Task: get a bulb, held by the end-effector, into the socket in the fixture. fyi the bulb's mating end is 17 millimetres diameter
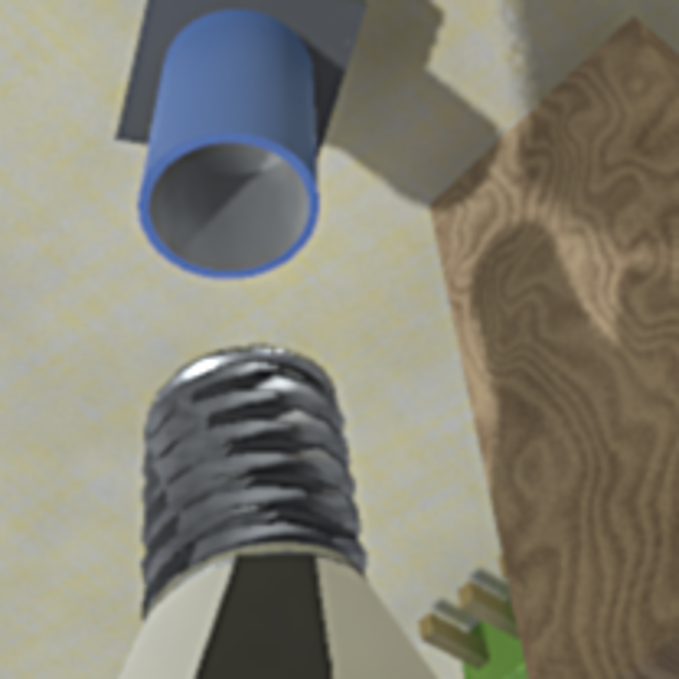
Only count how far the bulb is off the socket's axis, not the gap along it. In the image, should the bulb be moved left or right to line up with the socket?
Left

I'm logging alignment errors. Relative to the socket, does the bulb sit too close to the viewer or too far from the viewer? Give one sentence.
It sits too close to the viewer.

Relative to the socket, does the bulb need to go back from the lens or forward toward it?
Back from the lens, 2.9 mm.

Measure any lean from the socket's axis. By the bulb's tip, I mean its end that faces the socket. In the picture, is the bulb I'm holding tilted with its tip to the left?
Yes

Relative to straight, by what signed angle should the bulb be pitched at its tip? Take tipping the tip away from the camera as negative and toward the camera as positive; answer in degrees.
-3°

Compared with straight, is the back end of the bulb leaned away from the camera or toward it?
Away from the camera

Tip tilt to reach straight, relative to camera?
3° away from the camera.
